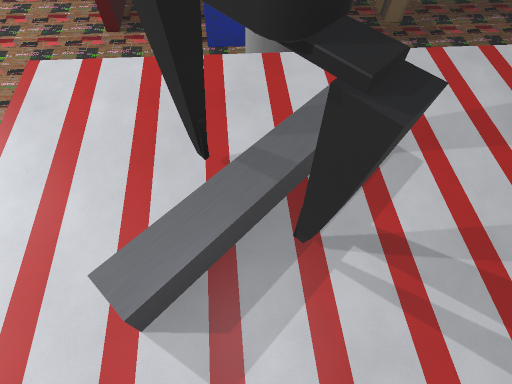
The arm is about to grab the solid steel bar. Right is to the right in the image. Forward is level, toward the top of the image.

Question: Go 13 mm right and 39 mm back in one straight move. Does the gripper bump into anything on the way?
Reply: Yes
